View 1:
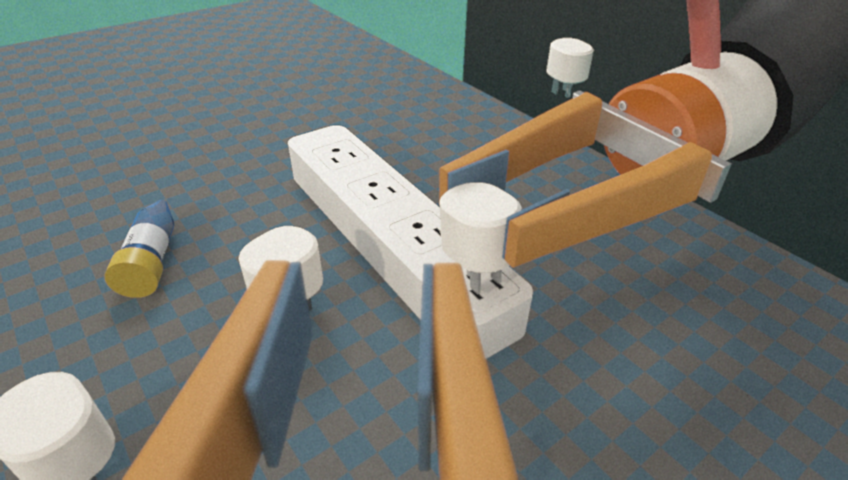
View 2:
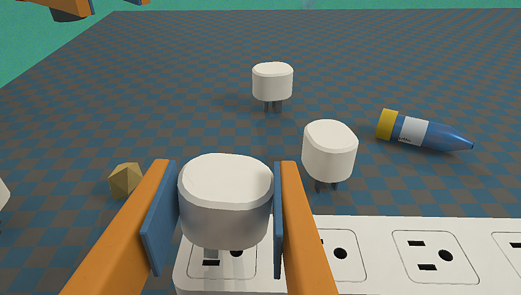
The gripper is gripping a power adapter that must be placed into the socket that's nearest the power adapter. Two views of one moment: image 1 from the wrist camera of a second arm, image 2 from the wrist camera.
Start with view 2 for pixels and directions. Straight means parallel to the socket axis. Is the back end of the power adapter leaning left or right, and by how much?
Right, 6°

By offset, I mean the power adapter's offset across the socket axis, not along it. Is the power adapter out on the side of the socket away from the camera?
Yes

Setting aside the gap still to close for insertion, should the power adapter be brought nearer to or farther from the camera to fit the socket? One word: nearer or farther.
nearer

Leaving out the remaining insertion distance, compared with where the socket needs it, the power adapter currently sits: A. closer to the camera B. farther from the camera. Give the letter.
B
